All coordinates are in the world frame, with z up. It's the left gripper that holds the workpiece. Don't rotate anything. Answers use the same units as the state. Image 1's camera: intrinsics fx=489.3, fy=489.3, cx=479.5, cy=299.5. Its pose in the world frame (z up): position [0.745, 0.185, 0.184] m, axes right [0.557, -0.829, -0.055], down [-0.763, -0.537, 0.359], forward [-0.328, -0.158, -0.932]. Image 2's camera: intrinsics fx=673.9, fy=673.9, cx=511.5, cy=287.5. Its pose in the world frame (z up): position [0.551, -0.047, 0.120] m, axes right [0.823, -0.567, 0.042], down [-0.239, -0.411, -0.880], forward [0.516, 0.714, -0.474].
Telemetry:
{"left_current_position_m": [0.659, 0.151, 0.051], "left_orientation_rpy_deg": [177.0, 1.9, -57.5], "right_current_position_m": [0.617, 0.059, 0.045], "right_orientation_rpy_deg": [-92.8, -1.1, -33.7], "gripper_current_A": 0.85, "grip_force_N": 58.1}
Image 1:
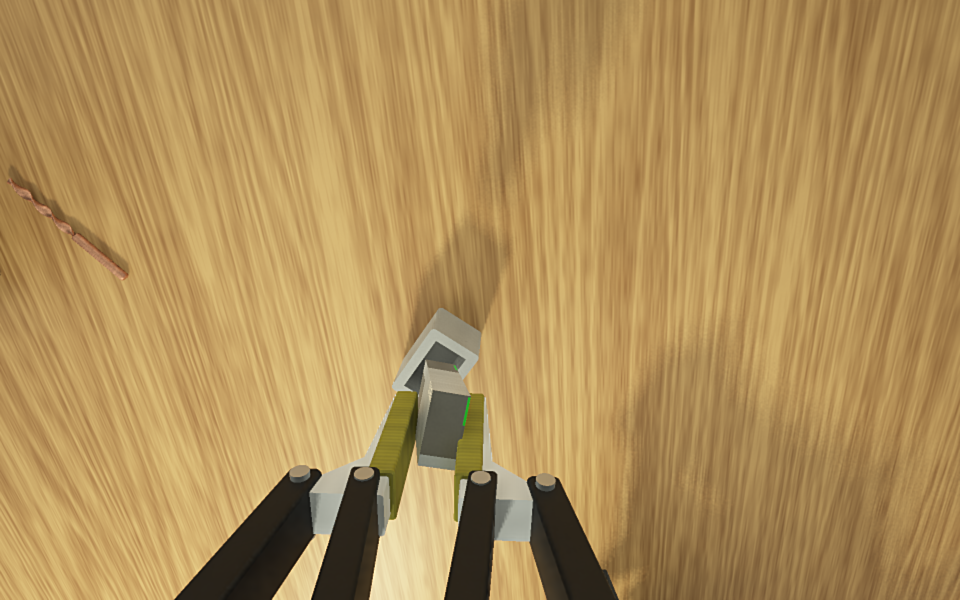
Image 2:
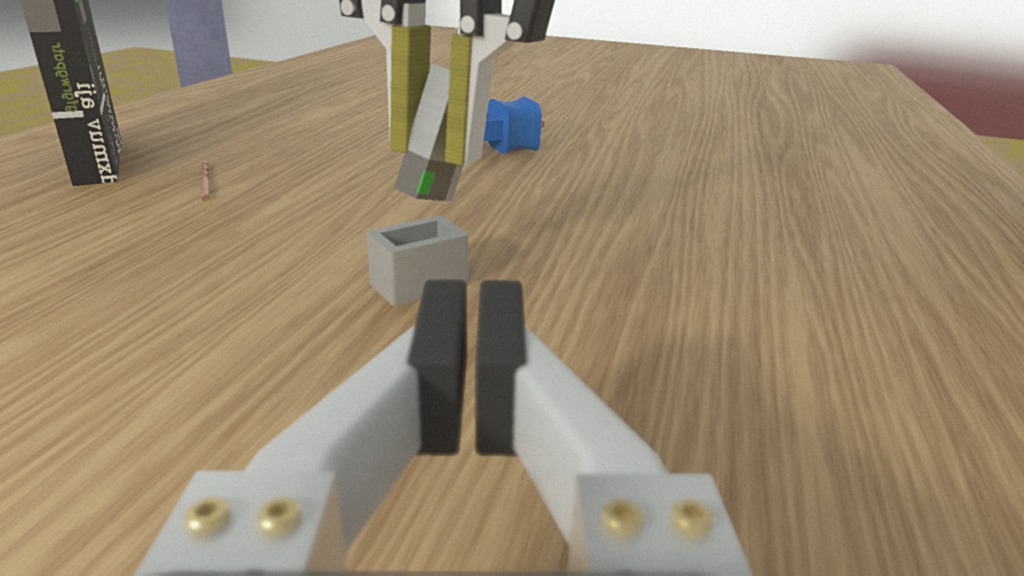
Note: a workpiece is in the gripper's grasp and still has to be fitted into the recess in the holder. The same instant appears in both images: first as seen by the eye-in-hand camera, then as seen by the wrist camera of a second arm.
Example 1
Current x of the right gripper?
0.617

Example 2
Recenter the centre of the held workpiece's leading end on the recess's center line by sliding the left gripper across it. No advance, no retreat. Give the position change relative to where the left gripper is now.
[-0.002, 0.001, 0.000]
